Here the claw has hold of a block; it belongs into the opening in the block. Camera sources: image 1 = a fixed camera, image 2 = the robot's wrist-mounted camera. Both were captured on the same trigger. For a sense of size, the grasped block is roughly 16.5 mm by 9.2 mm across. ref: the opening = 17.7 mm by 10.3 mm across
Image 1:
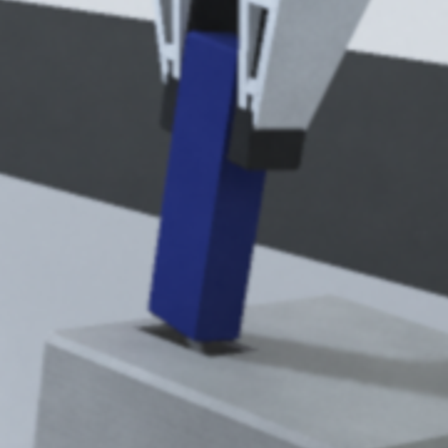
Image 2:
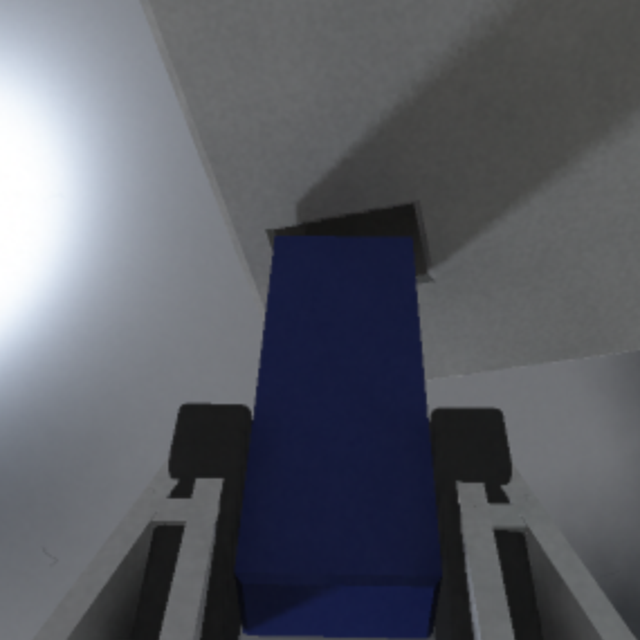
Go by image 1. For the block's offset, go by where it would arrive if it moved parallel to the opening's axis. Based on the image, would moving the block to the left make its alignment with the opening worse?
Yes
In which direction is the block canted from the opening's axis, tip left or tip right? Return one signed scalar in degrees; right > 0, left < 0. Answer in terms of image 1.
-1
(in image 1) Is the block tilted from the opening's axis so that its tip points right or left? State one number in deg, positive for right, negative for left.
-1
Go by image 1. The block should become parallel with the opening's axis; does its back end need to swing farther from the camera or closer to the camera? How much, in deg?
farther, 2°
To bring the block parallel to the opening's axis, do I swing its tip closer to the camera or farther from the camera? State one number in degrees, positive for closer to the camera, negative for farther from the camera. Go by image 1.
2
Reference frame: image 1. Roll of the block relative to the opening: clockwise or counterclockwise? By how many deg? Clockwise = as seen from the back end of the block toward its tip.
clockwise, 14°
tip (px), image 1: (192, 327)
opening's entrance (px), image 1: (195, 338)
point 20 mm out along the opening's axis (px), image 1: (210, 226)
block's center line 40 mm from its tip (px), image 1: (226, 99)
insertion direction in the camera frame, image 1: [-0.10, 0.94, 0.34]
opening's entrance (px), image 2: (351, 255)
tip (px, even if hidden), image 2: (343, 265)
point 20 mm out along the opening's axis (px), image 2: (343, 358)
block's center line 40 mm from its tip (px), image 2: (339, 520)
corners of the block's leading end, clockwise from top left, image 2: (280, 237), (406, 238), (402, 292), (282, 290)
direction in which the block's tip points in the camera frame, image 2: [0.02, -0.71, 0.70]
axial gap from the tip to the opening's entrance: 2 mm
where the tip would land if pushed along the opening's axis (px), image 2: (343, 256)
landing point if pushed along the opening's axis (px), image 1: (190, 337)
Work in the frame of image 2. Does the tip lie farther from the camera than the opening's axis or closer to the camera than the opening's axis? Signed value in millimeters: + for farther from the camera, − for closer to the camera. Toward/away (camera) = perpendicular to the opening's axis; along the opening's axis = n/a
0
